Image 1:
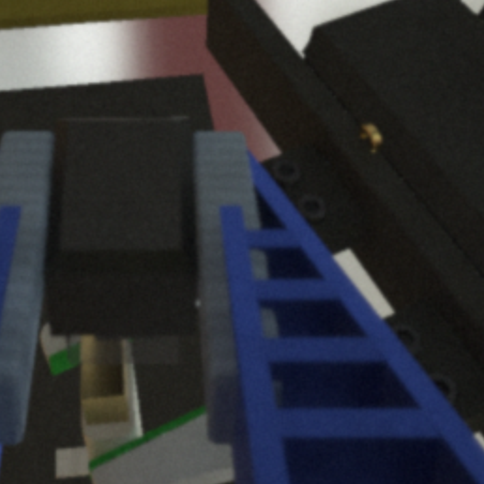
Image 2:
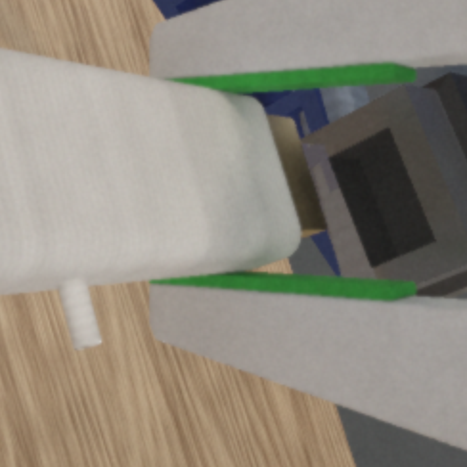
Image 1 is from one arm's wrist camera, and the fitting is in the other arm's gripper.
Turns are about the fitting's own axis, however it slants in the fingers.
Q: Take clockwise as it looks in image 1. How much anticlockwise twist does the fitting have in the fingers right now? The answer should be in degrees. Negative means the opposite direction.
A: -20

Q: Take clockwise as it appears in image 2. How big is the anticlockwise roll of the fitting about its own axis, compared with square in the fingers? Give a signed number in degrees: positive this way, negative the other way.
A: 20
